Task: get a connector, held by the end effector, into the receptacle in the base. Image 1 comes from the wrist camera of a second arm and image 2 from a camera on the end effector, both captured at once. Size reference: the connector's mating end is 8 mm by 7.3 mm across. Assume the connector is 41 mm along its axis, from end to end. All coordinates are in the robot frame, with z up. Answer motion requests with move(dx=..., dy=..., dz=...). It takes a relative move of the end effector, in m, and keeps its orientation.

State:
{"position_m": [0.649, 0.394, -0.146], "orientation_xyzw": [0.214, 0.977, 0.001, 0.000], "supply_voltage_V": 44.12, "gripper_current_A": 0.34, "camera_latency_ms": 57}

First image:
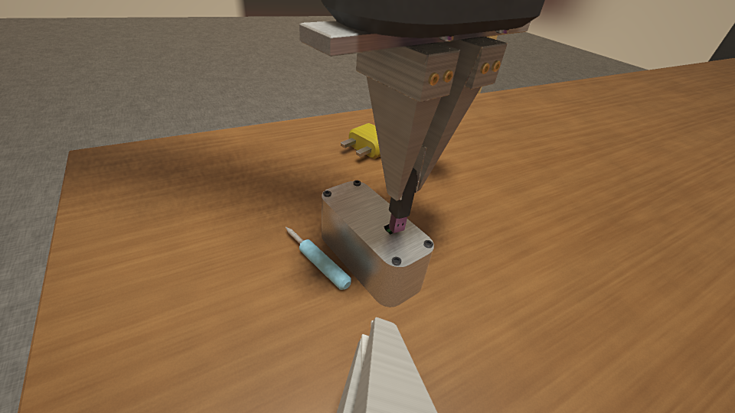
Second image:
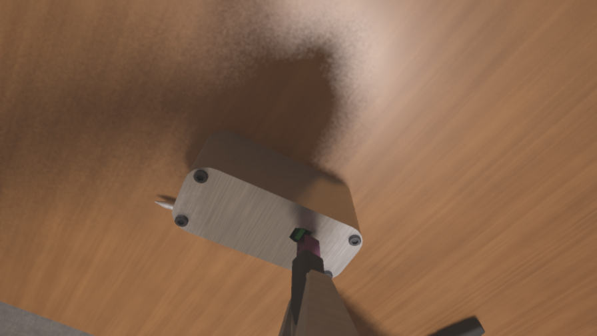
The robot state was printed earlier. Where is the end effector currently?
[0.649, 0.394, -0.146]
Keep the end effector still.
move(dx=0.000, dy=0.000, dz=0.000)
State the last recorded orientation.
[0.214, 0.977, 0.001, 0.000]
